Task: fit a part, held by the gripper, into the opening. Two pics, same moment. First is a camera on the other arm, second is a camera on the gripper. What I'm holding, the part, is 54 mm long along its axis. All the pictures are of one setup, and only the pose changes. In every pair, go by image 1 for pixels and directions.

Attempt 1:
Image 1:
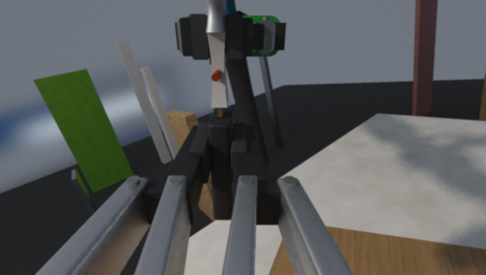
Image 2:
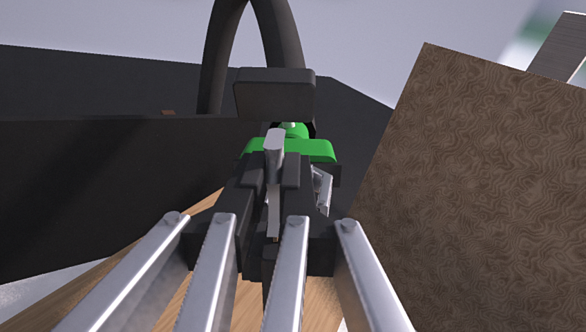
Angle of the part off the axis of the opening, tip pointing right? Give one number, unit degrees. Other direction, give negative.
0
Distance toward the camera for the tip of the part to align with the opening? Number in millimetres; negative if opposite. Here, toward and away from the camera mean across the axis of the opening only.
0.0
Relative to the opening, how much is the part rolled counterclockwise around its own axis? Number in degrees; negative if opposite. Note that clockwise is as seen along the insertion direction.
0
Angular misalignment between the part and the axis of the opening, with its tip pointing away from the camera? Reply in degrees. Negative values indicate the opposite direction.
0
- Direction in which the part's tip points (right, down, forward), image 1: [0.00, 0.92, 0.40]
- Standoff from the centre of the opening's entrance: 0.1 mm

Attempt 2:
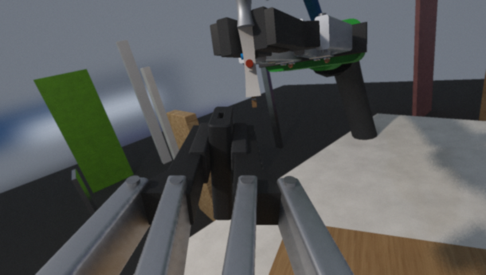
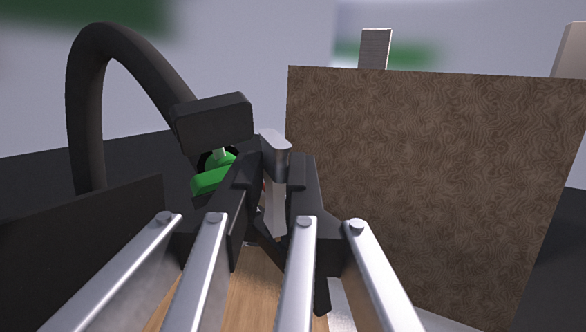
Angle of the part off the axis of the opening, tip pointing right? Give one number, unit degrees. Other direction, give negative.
7
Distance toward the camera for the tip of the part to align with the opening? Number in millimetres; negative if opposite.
7.6
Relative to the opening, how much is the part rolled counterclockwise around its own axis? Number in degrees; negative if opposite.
-3
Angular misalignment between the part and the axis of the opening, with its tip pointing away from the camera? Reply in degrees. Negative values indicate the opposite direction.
-10
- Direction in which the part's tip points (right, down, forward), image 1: [0.12, 0.96, 0.24]
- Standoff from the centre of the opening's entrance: 2.3 mm

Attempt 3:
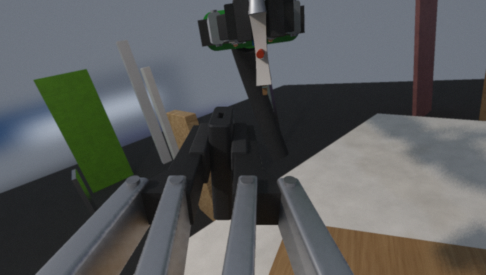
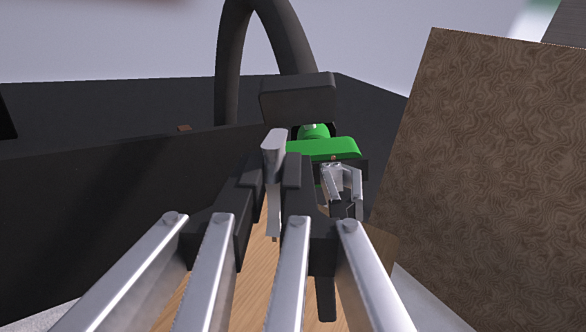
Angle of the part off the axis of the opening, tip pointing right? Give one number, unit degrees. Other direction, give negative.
7
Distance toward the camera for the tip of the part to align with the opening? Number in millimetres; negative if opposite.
12.2
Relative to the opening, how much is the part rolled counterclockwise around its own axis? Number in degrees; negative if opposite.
-7
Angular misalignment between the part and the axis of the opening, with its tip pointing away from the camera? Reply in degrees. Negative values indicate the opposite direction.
0
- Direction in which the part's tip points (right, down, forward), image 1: [0.12, 0.91, 0.40]
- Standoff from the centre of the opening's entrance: 8.6 mm

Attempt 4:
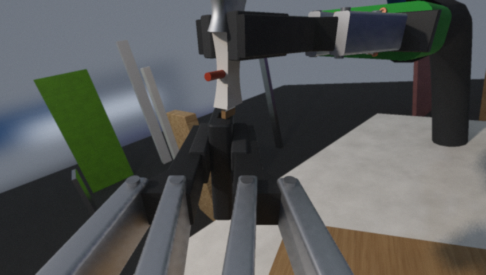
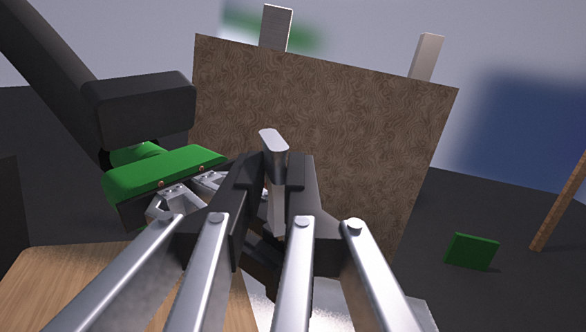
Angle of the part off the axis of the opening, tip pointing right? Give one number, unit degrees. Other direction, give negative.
-2
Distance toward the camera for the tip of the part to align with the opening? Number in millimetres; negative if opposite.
-3.1
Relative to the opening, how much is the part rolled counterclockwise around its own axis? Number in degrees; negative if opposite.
-28
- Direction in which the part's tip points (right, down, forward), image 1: [-0.03, 0.92, 0.40]
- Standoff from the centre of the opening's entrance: 0.2 mm
